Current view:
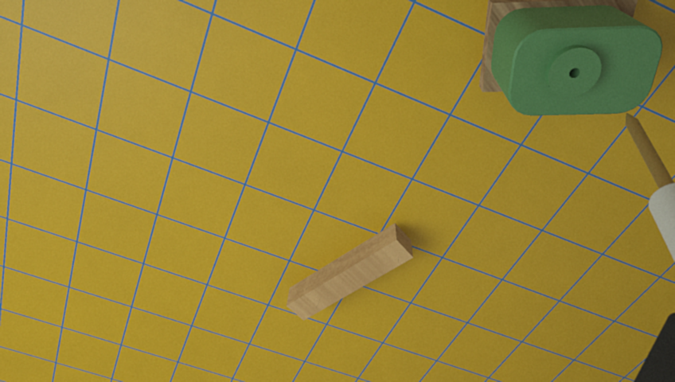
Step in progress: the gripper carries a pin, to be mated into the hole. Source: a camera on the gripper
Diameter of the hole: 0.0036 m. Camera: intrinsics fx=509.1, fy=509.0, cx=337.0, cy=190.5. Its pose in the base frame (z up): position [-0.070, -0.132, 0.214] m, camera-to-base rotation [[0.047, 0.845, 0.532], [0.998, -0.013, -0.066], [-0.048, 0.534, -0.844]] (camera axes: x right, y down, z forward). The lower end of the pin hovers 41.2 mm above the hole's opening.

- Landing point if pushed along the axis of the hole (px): x=574, y=64
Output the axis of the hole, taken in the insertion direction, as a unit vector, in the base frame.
[0.00, 0.00, -1.00]
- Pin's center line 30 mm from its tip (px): x=664, y=181
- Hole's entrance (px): x=574, y=73
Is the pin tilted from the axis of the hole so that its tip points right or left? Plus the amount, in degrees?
Right, 6°
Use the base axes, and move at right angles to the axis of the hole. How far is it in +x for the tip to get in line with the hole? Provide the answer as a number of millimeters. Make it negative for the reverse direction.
3
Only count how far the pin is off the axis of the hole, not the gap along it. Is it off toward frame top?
Yes
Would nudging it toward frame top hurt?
Yes
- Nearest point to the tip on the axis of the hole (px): x=626, y=124
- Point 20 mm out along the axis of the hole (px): x=596, y=95
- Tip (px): x=627, y=113
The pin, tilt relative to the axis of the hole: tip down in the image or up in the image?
Up
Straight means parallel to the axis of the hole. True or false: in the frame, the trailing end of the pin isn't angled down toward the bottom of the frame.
False
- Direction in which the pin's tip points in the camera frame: [0.15, -0.63, 0.76]
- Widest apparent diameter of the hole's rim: 12 px
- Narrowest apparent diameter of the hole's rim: 9 px
